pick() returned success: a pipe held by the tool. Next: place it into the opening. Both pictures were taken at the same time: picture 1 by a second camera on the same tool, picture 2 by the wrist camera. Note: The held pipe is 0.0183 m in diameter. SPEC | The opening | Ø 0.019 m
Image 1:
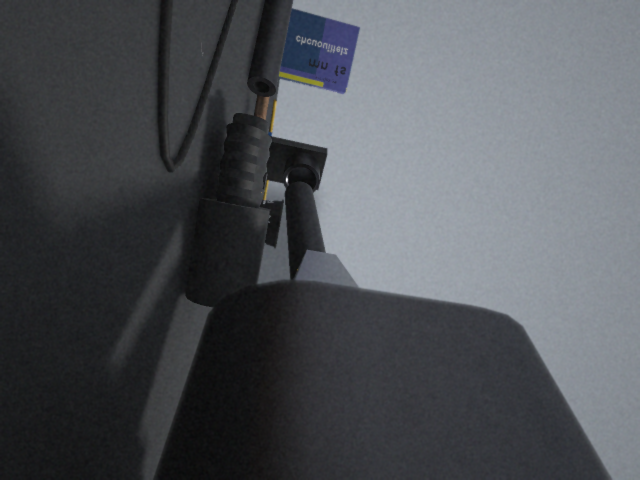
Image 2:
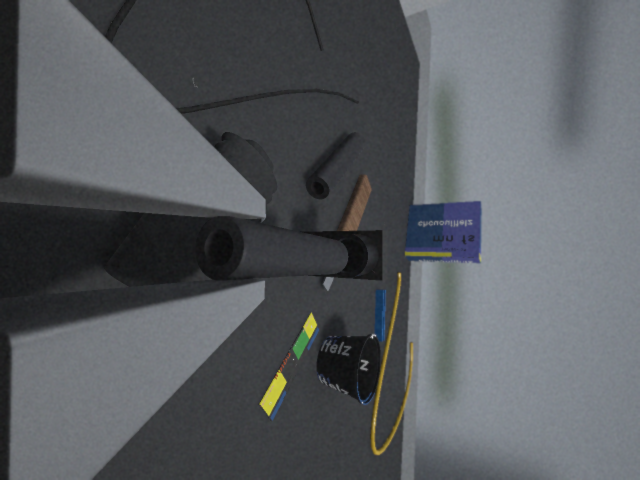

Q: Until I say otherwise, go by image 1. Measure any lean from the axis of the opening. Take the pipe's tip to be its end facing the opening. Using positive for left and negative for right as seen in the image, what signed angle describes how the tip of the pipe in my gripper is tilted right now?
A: 7°
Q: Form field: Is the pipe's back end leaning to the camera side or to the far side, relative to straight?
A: The back end leans 3° to the camera side.
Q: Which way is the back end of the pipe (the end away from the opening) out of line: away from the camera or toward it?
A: Toward it
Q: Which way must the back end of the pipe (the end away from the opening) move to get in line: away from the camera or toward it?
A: Away from the camera
